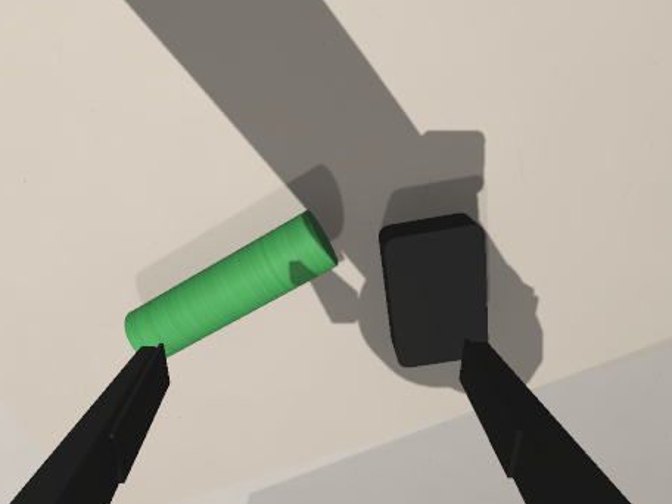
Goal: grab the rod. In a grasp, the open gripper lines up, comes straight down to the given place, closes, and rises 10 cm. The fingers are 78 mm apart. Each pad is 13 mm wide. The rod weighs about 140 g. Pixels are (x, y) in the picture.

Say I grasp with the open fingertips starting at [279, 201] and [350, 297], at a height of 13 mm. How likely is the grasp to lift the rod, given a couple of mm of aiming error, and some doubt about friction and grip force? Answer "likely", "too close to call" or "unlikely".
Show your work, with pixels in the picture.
Way in: clear.
The fingers overlap it by 26 mm from their tips.
Width at the pads: 39 mm
Once gripped, the pads press on it head-on.
Weight: about 140 g
Center of mass: [230, 289], 58 mm horizontally from the middle of where it's gripped
The pads can hold that.
Answer: likely
